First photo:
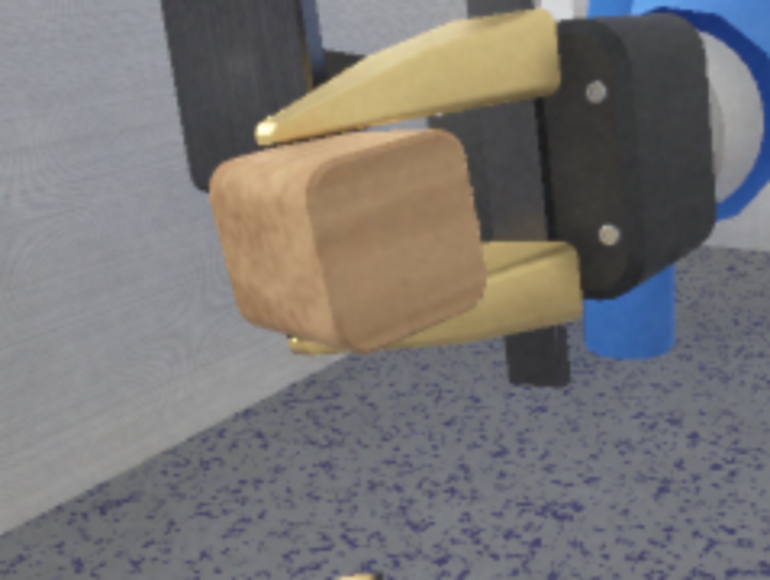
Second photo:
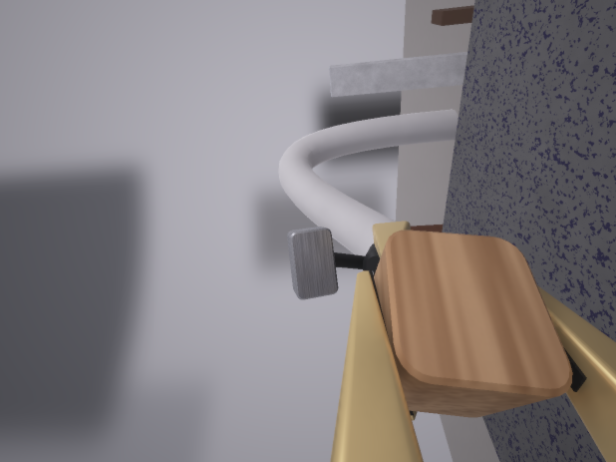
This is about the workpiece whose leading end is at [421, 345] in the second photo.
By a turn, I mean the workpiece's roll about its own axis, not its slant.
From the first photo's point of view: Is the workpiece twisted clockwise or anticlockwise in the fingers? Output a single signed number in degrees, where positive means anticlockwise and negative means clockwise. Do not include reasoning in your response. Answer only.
5

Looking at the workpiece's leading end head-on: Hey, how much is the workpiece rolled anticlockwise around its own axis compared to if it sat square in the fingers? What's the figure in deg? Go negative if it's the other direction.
5
